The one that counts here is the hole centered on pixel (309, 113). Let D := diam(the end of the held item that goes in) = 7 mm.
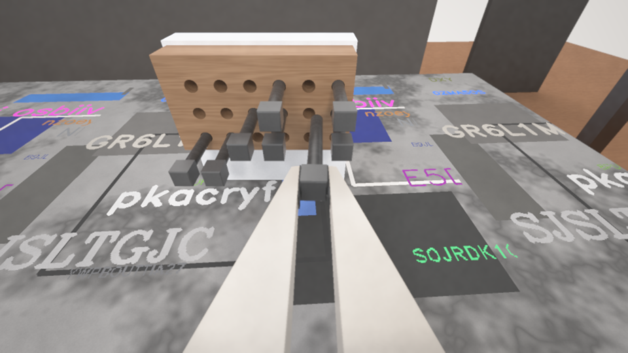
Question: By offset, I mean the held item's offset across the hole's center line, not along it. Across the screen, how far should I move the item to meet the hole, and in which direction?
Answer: 4.7 mm to the left
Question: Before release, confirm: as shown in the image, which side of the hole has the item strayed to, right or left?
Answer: Right
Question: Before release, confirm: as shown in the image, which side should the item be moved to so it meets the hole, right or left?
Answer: Left
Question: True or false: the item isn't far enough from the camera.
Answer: True
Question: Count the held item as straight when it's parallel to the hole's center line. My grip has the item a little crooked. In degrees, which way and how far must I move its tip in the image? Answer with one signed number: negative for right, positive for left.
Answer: 2°
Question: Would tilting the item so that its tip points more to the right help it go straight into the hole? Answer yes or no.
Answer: no
